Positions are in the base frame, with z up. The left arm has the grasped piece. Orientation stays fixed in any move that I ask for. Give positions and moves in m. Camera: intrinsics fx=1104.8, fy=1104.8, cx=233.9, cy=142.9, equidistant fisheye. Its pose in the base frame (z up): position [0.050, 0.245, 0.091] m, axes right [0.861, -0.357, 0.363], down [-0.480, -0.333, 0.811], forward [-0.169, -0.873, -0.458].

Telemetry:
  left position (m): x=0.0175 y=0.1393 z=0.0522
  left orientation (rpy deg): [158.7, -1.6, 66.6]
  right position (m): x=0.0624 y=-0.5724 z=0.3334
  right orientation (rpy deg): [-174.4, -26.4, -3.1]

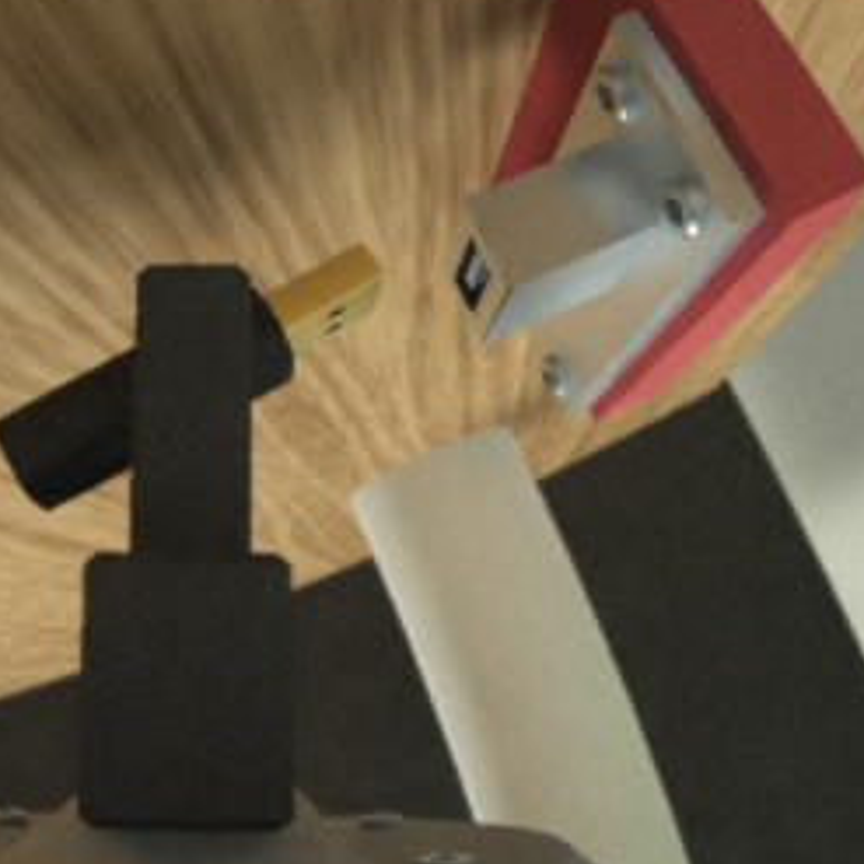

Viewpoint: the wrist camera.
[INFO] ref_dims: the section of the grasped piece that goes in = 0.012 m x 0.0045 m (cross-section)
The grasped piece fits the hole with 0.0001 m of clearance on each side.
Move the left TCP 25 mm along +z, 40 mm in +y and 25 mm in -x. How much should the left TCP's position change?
x=-0.0250 y=0.0400 z=0.0250
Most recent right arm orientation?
[-174.4, -26.4, -3.1]
